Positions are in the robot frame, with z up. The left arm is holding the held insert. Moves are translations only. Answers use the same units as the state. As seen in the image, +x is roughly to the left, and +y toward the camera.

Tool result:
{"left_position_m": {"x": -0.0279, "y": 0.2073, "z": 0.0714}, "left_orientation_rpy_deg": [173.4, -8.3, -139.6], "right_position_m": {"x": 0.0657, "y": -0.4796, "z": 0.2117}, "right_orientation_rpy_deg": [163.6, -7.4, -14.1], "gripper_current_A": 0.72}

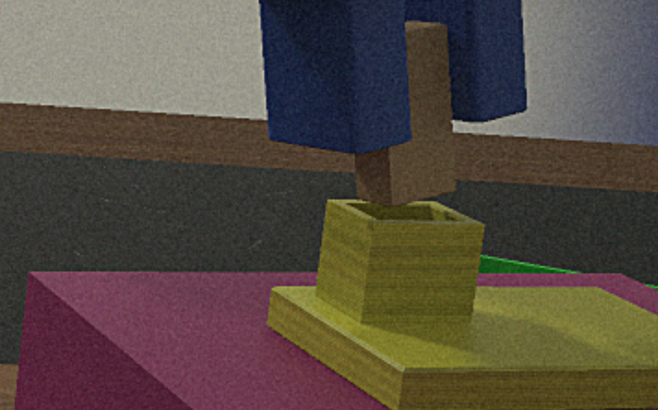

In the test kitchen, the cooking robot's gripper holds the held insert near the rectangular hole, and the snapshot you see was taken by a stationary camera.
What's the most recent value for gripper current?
0.72 A

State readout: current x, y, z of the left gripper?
{"x": -0.0279, "y": 0.2073, "z": 0.0714}

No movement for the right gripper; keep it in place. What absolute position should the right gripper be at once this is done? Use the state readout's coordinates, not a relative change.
{"x": 0.0657, "y": -0.4796, "z": 0.2117}
